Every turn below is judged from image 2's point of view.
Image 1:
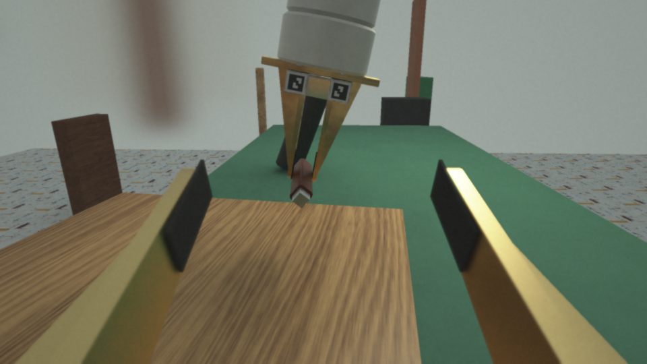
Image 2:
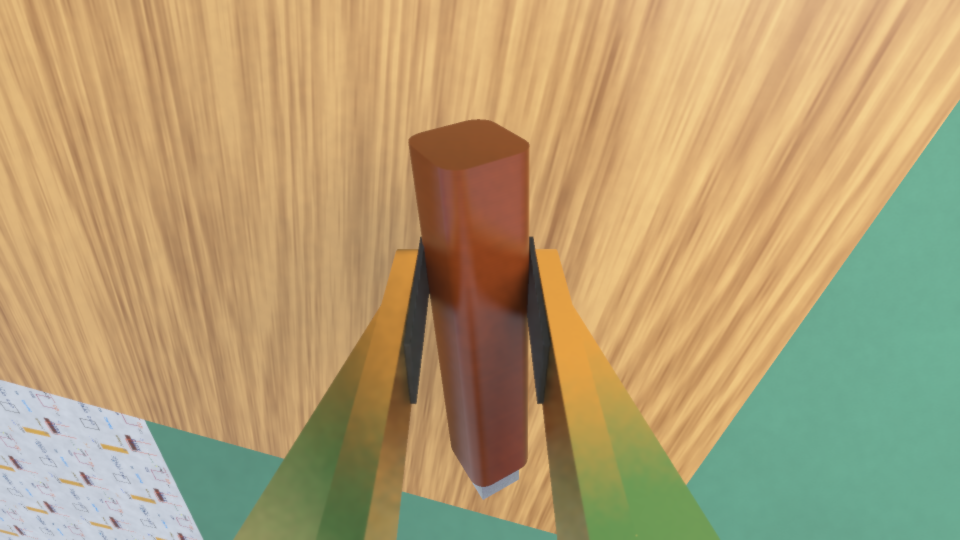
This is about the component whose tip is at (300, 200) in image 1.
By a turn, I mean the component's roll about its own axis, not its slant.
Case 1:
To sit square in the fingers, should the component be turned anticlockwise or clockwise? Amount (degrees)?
29.4 deg clockwise
